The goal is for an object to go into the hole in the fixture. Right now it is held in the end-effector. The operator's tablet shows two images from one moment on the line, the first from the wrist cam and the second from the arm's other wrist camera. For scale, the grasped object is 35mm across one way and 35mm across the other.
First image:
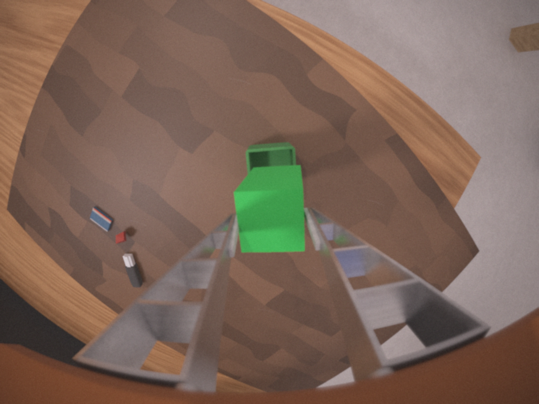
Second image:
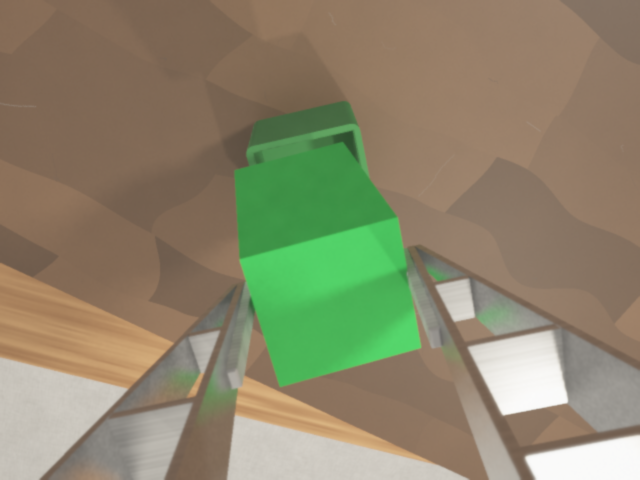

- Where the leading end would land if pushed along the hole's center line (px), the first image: (276, 179)
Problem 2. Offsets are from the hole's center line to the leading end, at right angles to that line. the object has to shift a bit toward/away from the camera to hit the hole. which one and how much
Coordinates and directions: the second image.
away, 6 mm
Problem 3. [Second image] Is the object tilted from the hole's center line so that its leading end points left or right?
Left
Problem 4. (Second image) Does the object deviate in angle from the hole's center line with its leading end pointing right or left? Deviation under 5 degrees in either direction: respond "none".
Left
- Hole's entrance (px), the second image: (314, 189)
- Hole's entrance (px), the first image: (271, 172)
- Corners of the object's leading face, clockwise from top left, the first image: (253, 167), (300, 165), (302, 209), (257, 211)
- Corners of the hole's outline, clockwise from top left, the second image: (253, 153), (352, 130), (371, 222), (278, 242)
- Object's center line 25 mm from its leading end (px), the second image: (312, 237)
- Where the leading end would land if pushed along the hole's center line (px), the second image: (300, 174)
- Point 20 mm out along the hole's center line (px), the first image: (272, 177)
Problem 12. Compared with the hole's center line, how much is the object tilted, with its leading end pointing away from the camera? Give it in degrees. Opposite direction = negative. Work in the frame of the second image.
1
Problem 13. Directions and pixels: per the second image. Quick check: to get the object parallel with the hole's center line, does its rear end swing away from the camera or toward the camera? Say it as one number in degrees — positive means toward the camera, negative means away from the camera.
-1
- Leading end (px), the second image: (301, 206)
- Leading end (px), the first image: (278, 188)
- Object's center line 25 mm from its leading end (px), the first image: (275, 199)
